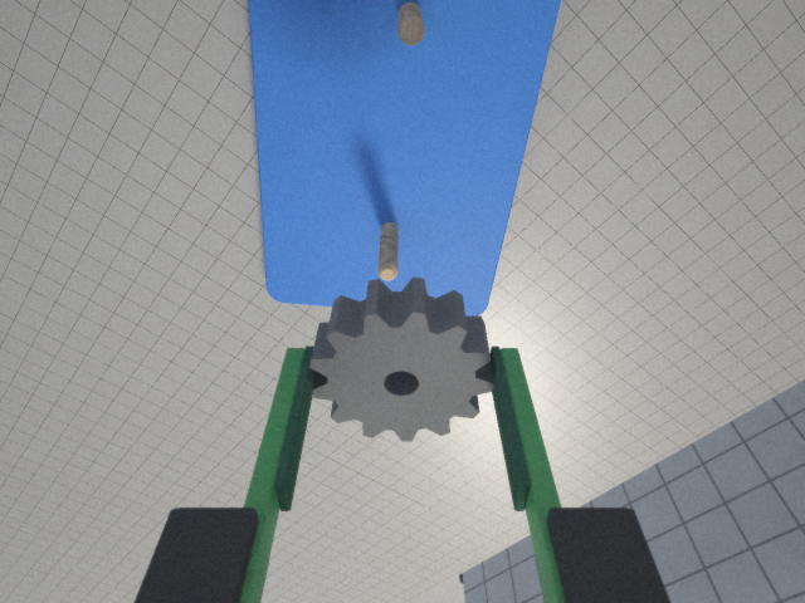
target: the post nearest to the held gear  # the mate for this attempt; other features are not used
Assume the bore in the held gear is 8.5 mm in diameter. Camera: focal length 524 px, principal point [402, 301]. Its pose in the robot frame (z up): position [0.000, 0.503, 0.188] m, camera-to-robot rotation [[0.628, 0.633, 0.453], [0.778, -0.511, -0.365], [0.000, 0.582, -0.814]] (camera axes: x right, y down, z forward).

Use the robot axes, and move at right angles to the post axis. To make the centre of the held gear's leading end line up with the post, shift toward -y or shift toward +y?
-y

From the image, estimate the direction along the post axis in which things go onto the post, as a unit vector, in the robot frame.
[0.00, 0.00, -1.00]

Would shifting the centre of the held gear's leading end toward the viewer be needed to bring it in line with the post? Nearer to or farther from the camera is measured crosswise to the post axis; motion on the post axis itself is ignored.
No

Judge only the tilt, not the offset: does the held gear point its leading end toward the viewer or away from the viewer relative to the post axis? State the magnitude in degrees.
2.0° toward

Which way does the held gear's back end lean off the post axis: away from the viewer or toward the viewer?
Away

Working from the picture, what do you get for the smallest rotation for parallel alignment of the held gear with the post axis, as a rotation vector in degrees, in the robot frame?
[-2, -1, 0]

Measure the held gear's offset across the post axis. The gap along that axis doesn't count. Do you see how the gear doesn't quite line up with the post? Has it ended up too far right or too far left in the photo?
It's ended up too far right.

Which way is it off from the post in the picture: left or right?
Right
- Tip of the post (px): [387, 274]
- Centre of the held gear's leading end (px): [402, 346]
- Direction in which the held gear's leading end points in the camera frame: [0.01, -0.61, 0.79]
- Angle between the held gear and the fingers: 2.1°
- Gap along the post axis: 44.1 mm
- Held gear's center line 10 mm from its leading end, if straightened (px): [402, 372]
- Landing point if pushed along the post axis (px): [402, 259]
